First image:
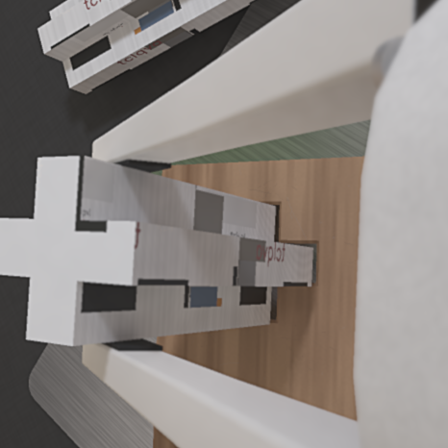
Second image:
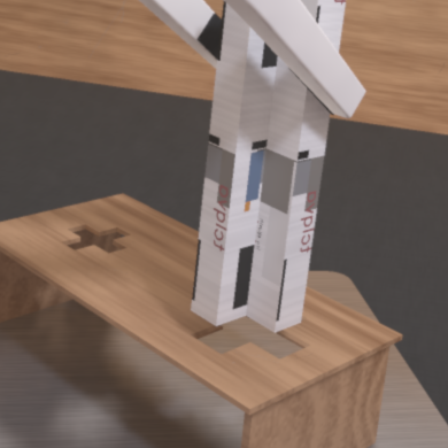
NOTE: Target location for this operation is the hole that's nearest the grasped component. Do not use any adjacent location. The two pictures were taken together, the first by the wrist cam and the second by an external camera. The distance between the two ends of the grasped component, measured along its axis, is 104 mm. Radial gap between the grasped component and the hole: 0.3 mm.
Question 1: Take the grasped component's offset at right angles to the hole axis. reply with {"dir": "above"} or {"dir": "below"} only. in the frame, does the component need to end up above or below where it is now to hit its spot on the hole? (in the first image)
{"dir": "above"}

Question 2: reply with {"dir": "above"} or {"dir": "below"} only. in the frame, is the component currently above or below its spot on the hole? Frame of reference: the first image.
{"dir": "below"}

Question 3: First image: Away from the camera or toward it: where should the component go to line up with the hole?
Away from it
